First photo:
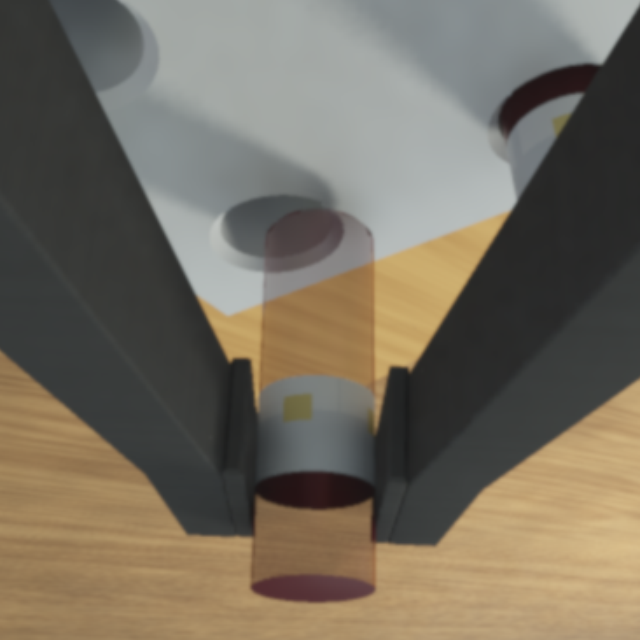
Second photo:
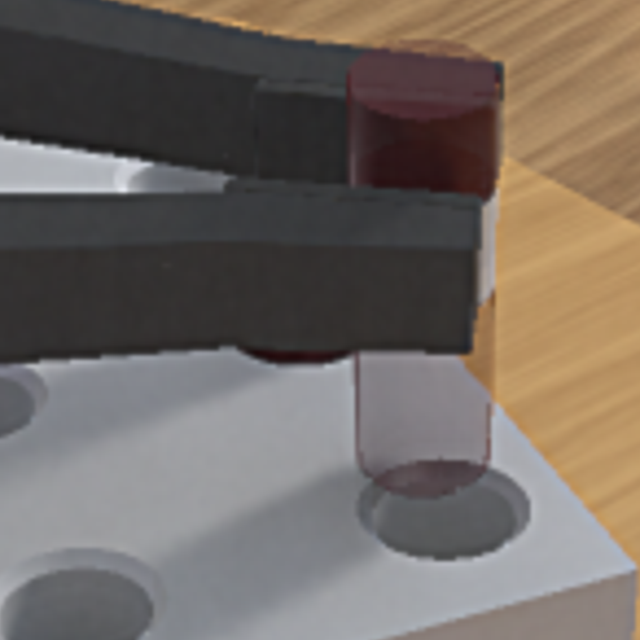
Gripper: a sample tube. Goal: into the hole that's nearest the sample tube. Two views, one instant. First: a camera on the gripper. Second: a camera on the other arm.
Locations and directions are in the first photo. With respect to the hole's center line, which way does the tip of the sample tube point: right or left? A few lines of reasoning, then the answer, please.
Tip at [319, 237]
50 mm back along its center line: [313, 572]
If it were straight, that would be at [356, 570]
The difference has a component of 42.9 px left
At about 7.84 px/mm, that's 42.9 / 7.84 = 5.5 mm
Its tail end leans asin(5.5 / 50) = 6° that way, so its tip points right
Answer: Right

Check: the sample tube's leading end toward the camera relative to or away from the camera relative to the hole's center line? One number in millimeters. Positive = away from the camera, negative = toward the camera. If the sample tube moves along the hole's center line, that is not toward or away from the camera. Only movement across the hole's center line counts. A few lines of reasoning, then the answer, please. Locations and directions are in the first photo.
The first photo: tip at [319, 237], hole at [277, 236]
The second photo: tip at [423, 457], hole at [444, 508]
Let g be the gap along the axis, d the offset away from the first photo's camera, and s the offset to the right in the first photo
s ≈ 6.2 mm
In the first photo it looks 0.6 mm out along the axis: 0.83 g + 0.56 d - 0.01 s = 0.6
In the second photo it looks -2.5 mm across the axis (right is positive): 1.0 d + 0.04 s = -2.5
Solving: g = 2.7 mm, d = -2.7 mm
Answer: -2.7

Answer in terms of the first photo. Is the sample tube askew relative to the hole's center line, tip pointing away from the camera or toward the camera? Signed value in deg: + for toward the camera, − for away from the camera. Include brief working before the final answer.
If it were straight, the sample tube would be seen about 56° from end-on
It's seen about 56° from end-on
Its tail end leans 56 - 56 = 0°
Answer: 0
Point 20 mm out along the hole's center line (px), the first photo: [288, 355]
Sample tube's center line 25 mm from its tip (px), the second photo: [423, 287]
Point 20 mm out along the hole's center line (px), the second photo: [446, 362]
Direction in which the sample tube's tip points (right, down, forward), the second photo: [-0.02, 0.78, 0.62]
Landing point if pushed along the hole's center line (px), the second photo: [423, 476]
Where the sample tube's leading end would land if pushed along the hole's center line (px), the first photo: [318, 221]

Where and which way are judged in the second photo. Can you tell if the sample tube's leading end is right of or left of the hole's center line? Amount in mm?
2.5 mm left

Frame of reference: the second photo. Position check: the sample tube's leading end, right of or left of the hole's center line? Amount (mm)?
2.5 mm left
